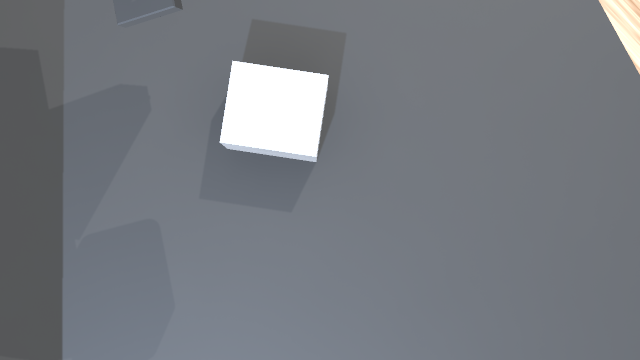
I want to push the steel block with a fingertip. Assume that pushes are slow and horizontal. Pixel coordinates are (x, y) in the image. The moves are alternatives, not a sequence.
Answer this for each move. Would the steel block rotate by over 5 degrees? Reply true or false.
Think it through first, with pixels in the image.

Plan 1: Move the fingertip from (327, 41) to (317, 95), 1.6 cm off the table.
Center of mass: (276, 113)
Looking along the push, its line passes 1.9 cm left of the center of mass.
Pushing on the left turns it clockwise.
Answer: true

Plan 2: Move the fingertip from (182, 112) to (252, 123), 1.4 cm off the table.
Center of mass: (276, 113)
Looking along the push, its line passes 0.6 cm right of the center of mass.
Pushing on the right turns it counterclockwise.
Answer: true

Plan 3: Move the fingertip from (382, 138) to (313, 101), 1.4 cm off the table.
Center of mass: (276, 113)
Looking along the push, its line passes 1.5 cm right of the center of mass.
Pushing on the right turns it counterclockwise.
Answer: true

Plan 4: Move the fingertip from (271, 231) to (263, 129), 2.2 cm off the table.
Center of mass: (276, 113)
Looking along the push, its line passes 0.6 cm left of the center of mass.
Pushing on the left turns it clockwise.
Answer: true

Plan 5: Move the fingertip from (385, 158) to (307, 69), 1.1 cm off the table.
Center of mass: (276, 113)
Looking along the push, its line passes 2.7 cm right of the center of mass.
Pushing on the right turns it counterclockwise.
Answer: true
